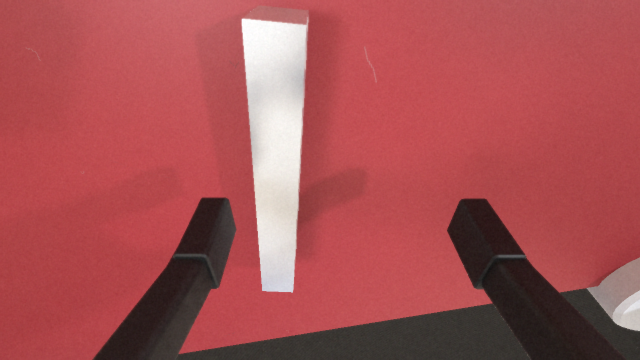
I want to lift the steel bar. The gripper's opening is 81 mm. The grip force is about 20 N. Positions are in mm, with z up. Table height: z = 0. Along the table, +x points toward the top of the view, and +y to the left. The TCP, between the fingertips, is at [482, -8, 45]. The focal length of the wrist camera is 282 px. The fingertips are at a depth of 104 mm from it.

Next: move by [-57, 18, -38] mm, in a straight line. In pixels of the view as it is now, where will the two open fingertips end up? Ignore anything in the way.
[235, 237] and [370, 237]

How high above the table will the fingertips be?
7 mm

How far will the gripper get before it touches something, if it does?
All the way
